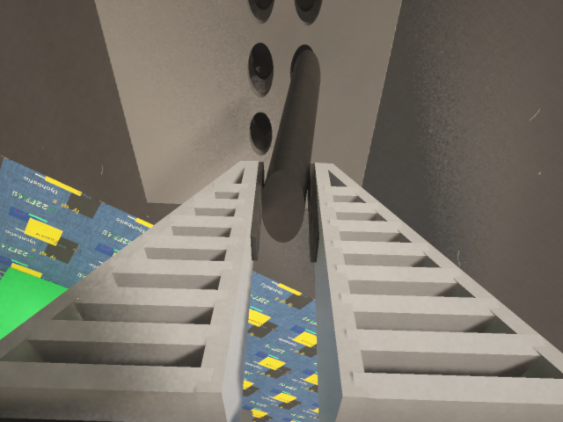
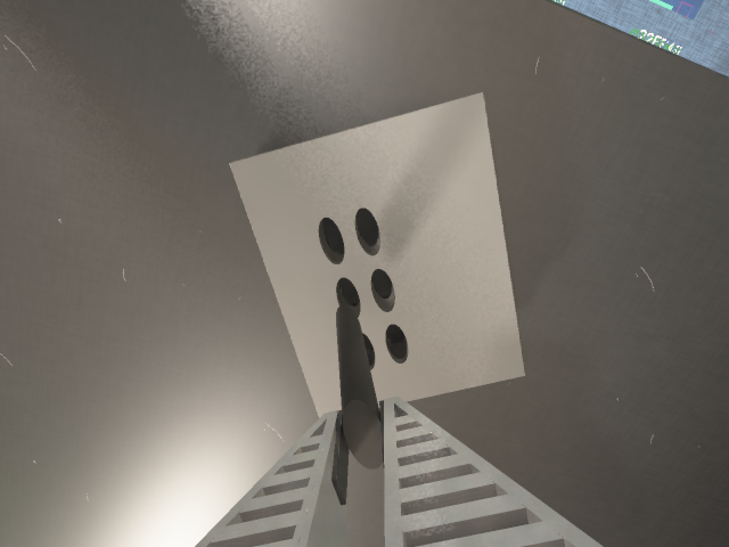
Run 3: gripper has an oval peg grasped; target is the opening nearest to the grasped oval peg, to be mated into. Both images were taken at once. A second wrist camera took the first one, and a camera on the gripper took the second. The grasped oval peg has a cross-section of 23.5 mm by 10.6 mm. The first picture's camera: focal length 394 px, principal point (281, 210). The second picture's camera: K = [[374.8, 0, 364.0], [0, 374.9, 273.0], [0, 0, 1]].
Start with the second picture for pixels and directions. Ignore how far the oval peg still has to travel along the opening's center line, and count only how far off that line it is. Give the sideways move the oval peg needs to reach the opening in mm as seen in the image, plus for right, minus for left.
-1.6 mm

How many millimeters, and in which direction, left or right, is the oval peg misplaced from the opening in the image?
1.6 mm, right

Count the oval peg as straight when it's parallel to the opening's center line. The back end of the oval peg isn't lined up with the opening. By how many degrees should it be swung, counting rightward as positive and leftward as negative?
-5°

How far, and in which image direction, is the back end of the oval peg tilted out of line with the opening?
5° to the right

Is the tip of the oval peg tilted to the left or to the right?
The tip is tilted to the left.

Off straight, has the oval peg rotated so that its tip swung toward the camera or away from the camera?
Away from the camera

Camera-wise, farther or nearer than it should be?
Farther
